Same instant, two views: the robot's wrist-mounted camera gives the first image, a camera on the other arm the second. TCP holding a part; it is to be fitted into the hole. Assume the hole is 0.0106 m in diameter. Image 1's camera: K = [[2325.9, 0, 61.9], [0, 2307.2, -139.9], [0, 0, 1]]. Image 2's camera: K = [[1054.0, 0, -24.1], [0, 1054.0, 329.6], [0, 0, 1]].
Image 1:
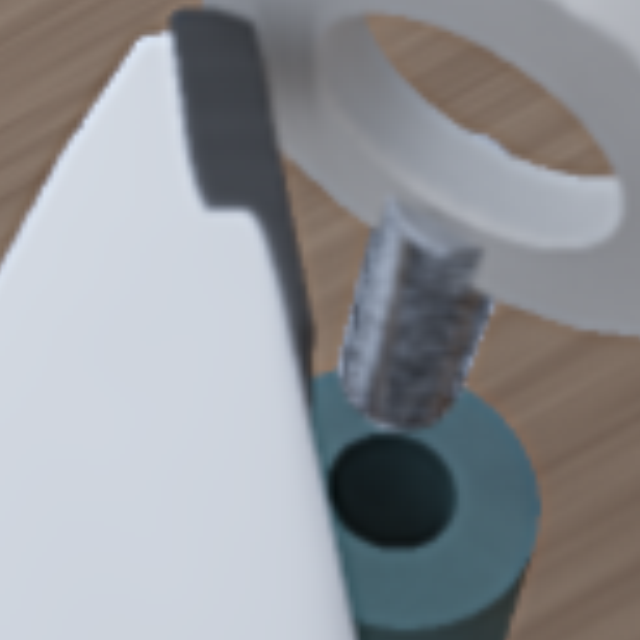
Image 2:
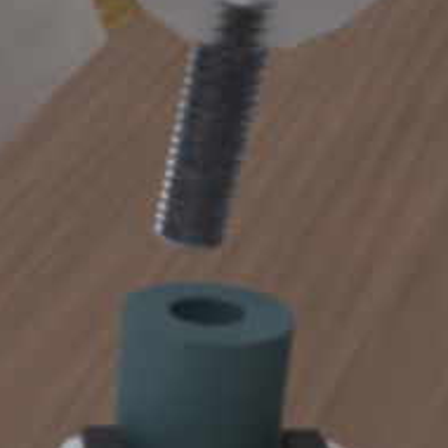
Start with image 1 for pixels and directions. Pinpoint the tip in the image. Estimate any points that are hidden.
x=399, y=375

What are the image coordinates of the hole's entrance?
x=391, y=490

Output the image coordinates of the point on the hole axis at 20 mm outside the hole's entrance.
x=419, y=358

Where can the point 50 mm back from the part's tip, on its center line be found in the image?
x=494, y=74

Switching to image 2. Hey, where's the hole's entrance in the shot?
x=206, y=310

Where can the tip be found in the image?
x=188, y=236

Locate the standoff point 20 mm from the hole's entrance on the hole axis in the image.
x=219, y=171

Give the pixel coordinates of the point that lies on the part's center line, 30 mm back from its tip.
x=235, y=22

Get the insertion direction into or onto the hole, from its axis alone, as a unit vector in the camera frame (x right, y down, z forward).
[0.00, 0.92, 0.39]

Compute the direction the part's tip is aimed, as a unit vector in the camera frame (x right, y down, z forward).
[-0.10, 0.85, 0.52]

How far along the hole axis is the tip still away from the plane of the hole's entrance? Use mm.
9.6 mm

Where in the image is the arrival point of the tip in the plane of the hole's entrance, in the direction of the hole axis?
x=183, y=300

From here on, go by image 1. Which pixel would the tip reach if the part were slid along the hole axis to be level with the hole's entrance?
x=387, y=437

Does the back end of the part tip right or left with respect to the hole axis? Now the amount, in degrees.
right, 2.5°

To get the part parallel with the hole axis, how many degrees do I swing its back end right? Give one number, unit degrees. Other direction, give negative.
-2.5

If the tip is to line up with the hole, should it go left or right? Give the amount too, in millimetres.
right, 1.2 mm

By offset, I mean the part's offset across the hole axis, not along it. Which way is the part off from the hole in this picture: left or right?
left

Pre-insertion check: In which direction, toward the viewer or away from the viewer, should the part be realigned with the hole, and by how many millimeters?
Toward the viewer, 4.7 mm

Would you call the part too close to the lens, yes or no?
No

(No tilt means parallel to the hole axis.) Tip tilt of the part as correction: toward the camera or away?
As correction, the tip should be tilted 9.7° toward the camera.

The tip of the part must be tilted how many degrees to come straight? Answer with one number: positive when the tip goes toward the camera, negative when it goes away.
+9.7°

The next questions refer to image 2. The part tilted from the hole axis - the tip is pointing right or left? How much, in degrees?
left, 7.0°

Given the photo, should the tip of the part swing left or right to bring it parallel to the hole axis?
right
